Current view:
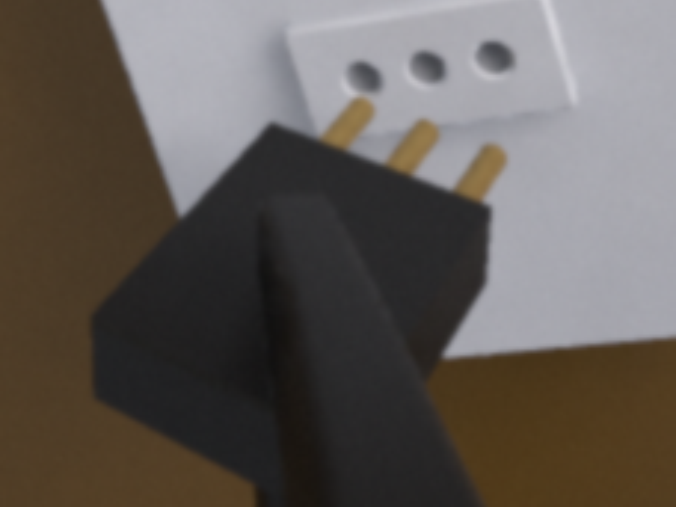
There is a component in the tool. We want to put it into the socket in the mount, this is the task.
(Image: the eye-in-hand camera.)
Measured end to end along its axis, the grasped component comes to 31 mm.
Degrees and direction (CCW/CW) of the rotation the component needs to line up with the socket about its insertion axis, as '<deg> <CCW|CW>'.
19 CCW

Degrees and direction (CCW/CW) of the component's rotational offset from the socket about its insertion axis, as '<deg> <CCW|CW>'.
19 CW

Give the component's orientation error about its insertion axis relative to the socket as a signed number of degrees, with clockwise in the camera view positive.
19°

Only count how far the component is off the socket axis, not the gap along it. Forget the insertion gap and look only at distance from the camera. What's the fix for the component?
Move it toward the camera.

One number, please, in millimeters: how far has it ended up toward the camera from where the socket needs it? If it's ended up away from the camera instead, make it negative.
-1.6 mm

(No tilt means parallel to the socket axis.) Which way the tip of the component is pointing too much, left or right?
It points too much to the right.

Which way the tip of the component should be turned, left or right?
It should be turned to the left.

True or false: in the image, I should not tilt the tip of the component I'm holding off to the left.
False

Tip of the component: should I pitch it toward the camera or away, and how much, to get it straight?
Away, 2°
